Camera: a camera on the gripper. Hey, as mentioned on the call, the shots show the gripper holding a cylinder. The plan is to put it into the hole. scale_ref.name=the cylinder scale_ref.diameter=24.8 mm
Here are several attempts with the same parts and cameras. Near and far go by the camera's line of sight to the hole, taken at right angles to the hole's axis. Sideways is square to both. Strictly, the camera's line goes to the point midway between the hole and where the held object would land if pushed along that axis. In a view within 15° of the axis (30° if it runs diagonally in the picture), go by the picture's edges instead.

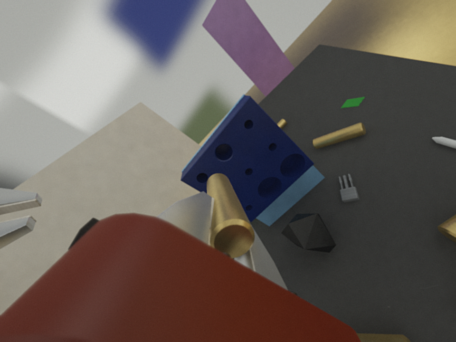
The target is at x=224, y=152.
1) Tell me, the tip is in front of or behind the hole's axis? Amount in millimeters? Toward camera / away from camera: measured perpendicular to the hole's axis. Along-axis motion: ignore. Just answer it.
4.8 mm behind

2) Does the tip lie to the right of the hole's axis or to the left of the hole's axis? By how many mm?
18.1 mm left

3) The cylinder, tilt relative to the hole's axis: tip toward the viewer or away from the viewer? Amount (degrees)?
11.8 deg away

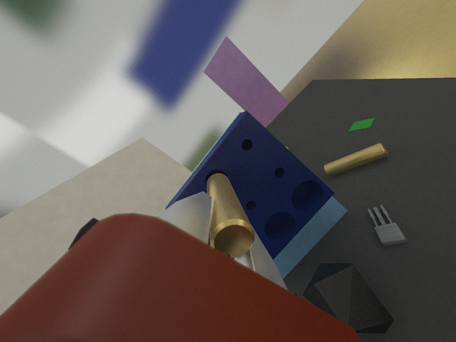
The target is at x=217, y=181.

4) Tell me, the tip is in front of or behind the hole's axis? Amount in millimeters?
0.0 mm

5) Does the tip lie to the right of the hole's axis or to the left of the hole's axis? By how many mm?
0.0 mm

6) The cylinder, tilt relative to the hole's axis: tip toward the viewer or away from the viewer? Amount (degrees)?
0.0 deg

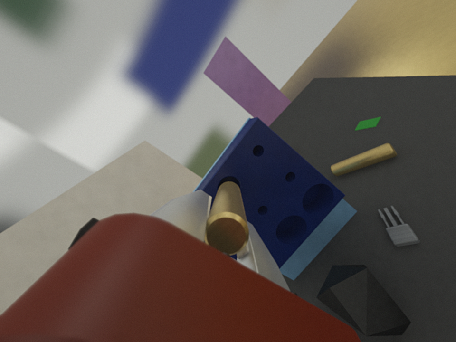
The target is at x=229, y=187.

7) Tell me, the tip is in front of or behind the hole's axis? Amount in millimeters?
1.6 mm behind

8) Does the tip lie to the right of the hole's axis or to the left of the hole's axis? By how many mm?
2.4 mm left

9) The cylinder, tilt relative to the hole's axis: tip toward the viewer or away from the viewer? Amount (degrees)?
11.4 deg away

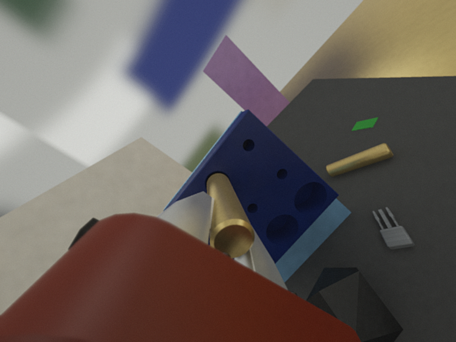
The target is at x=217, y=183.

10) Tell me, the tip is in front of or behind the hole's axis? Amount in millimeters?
0.4 mm behind

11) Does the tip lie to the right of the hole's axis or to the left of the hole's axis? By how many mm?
0.3 mm right

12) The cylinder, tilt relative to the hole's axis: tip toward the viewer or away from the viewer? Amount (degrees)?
0.1 deg away

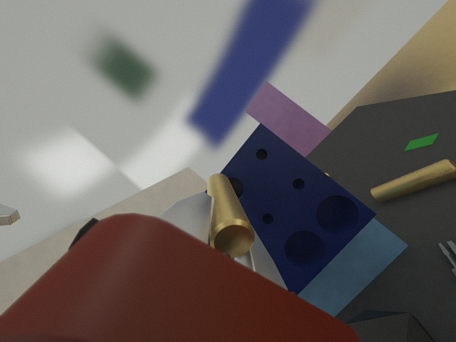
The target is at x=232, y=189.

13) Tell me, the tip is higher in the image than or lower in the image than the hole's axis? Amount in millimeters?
8.5 mm higher

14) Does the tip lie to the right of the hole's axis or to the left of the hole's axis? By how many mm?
14.5 mm left

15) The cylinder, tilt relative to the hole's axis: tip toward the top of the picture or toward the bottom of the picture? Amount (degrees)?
12.1 deg up

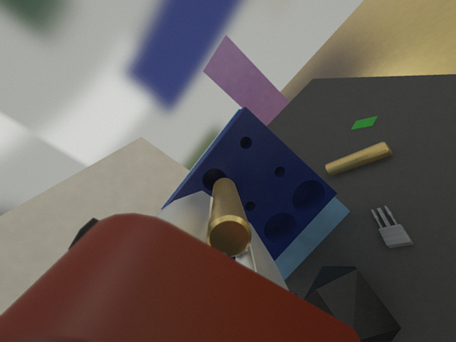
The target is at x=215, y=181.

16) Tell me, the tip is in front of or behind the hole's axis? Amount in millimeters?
10.7 mm behind

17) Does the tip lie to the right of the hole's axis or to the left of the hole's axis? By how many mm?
7.6 mm right

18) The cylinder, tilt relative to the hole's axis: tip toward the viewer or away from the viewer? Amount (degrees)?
5.9 deg away

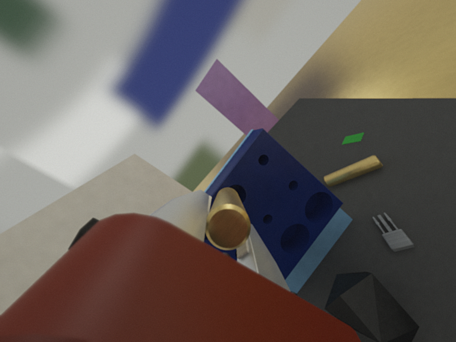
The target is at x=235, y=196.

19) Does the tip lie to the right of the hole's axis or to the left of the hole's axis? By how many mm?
11.1 mm left

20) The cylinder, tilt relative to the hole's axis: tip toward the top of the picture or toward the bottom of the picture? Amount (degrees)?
9.9 deg down

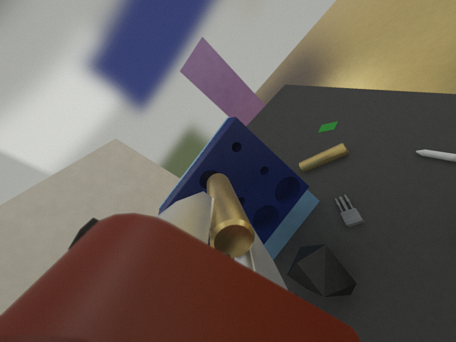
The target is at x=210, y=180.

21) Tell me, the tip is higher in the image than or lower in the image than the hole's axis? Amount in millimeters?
4.9 mm higher

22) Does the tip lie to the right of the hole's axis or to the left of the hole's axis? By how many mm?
3.4 mm right
